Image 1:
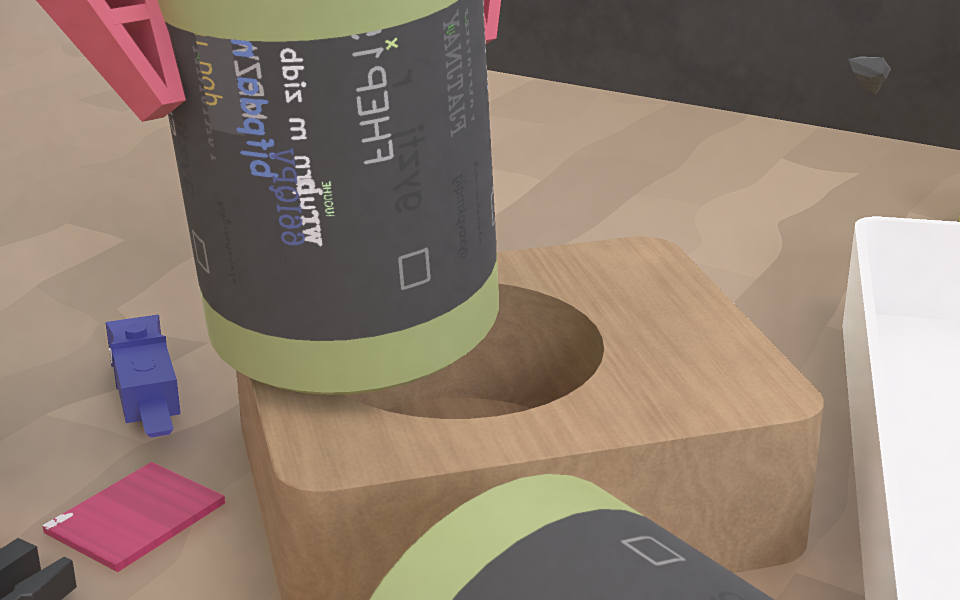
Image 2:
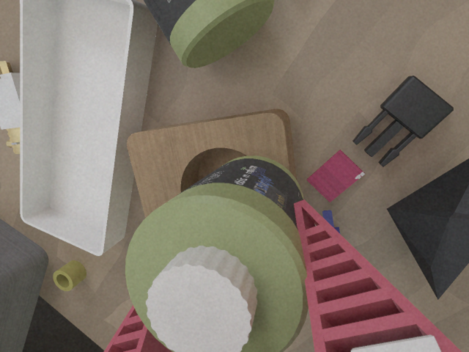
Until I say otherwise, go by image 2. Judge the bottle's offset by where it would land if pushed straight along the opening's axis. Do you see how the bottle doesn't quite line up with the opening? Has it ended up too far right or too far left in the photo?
It's ended up too far right.
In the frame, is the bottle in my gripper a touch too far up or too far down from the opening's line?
down
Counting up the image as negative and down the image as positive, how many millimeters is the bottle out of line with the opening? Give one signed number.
+2 mm
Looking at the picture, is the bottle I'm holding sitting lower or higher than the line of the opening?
lower
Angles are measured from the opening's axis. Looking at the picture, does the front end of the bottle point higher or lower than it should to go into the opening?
lower
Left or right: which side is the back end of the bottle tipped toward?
Right
